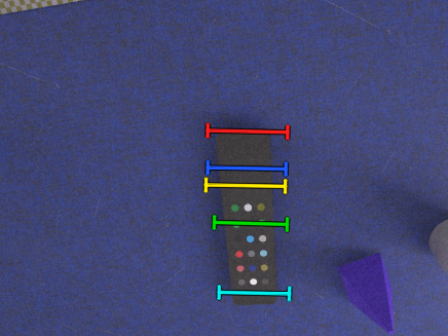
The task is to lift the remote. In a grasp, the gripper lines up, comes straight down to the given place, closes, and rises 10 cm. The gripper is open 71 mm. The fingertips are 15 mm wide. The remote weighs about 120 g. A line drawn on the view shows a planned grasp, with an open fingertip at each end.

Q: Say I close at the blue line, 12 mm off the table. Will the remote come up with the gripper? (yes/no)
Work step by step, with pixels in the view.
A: Open fingertips: [207, 167] and [285, 169]
Way in: clear.
The fingers overlap it by 7 mm from their tips.
Width at the pads: 46 mm
Once gripped, the pads press on it head-on.
Weight: about 120 g
Center of mass: [250, 223], 55 mm horizontally from the middle of where it's gripped
The pads can hold that.
Answer: yes
